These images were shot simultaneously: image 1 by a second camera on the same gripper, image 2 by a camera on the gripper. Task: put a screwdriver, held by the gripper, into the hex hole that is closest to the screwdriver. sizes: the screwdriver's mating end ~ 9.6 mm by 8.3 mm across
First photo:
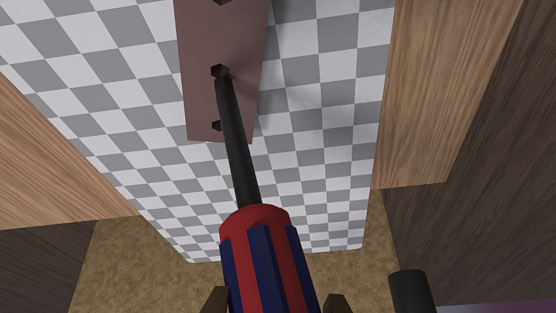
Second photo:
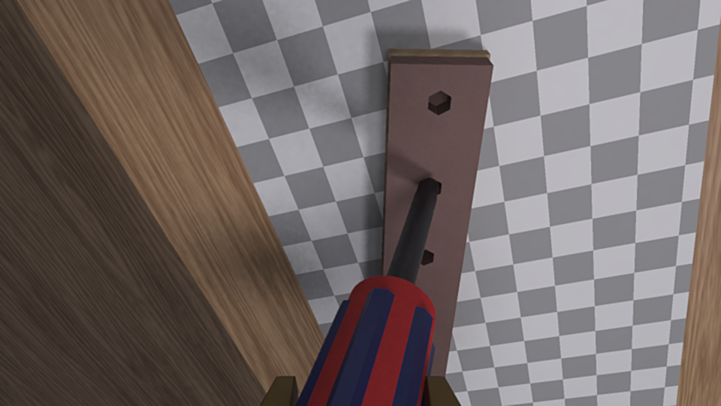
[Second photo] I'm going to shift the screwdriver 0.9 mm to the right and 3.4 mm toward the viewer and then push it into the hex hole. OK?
No. That move goes the wrong way. Tilt the screwdriver's back end 12° to the right and 3° away from the viewer, pivoting on its tip. Shift the screwdriver 0.9 mm to the right and 3.4 mm away from the viewer. Then guide it straight in.
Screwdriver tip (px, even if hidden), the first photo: x=222, y=82
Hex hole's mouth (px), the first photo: x=220, y=71
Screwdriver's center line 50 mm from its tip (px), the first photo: x=240, y=163
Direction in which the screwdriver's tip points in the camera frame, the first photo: [-0.24, -0.79, 0.56]
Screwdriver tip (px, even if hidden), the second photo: x=429, y=186
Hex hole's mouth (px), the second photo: x=431, y=188
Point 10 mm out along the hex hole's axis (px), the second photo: x=433, y=199
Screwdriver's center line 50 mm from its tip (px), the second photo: x=408, y=253
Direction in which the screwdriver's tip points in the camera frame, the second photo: [0.27, -0.50, 0.82]
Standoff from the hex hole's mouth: 3.9 mm
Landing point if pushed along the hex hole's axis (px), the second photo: x=428, y=182
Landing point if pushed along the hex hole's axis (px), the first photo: x=223, y=77
